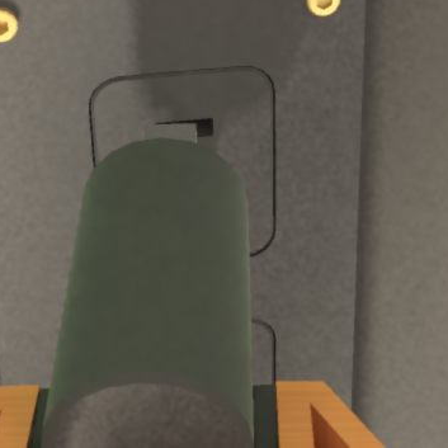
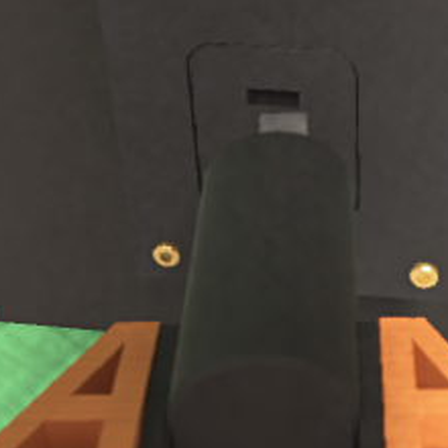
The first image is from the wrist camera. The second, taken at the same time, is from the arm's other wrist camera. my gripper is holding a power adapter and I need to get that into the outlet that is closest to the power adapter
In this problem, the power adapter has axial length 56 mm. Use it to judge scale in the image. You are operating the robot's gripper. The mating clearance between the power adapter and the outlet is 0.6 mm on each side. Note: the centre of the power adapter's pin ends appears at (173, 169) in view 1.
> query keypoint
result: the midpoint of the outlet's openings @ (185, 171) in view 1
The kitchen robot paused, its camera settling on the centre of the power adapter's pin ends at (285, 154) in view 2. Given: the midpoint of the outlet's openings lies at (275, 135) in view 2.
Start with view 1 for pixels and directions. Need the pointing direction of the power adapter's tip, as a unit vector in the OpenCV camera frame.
[-0.01, -0.51, 0.86]
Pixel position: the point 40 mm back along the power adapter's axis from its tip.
(158, 386)
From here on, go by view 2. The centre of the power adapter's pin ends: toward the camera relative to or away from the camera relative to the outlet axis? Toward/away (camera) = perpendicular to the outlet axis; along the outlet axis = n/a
away
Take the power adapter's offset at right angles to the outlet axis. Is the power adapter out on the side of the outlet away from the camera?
Yes
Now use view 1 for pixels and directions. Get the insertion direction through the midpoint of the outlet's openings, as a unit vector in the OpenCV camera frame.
[-0.15, -0.48, 0.87]
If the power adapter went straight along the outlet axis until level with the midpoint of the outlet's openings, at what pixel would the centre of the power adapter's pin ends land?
(171, 161)
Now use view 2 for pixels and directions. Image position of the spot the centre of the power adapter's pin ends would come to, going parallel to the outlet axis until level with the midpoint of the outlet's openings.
(288, 146)
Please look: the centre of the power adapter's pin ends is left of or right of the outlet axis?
right
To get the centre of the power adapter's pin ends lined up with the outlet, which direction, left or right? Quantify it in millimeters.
left, 2.2 mm
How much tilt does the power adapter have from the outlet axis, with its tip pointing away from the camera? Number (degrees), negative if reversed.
4
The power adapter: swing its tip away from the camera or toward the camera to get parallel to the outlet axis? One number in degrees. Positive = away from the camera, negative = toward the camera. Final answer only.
-4
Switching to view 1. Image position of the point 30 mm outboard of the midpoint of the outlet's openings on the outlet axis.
(217, 313)
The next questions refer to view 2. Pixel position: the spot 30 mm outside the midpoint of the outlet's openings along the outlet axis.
(228, 280)
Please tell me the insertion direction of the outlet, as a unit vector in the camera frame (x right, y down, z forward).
[0.14, -0.53, 0.84]
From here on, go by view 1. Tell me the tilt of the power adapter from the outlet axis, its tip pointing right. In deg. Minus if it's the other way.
9
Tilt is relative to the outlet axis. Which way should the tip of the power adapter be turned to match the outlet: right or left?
Left
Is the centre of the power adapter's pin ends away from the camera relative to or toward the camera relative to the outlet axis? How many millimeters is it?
toward, 1.9 mm
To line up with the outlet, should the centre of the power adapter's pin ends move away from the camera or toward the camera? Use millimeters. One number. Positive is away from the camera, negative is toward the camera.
1.9
